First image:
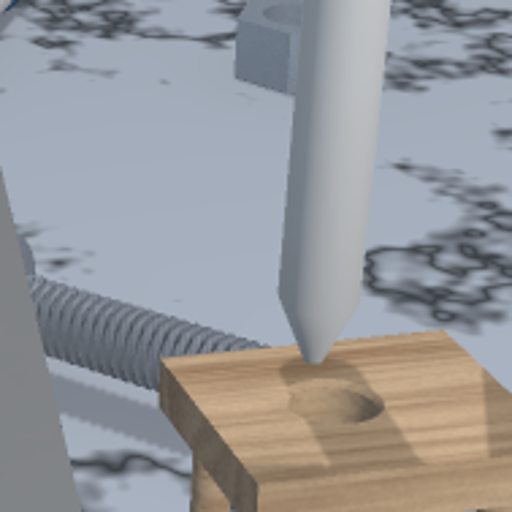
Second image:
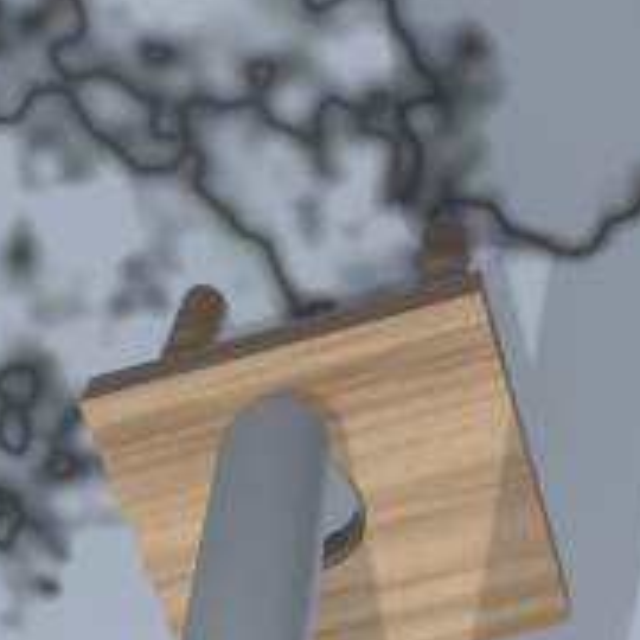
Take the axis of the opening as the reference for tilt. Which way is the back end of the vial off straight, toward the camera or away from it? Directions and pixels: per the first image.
Toward the camera, by 7°.
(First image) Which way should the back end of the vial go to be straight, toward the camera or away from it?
Away from the camera, by 7°.
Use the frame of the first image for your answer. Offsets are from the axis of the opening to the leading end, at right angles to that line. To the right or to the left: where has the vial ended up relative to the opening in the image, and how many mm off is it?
To the left, 2.8 mm
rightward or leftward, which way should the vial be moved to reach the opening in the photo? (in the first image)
rightward
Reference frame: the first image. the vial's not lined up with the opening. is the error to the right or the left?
to the left
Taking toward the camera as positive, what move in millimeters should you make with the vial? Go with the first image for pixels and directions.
10.8 mm
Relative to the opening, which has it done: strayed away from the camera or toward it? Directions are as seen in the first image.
away
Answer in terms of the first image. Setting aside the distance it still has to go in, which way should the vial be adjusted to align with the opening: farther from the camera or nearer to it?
Nearer
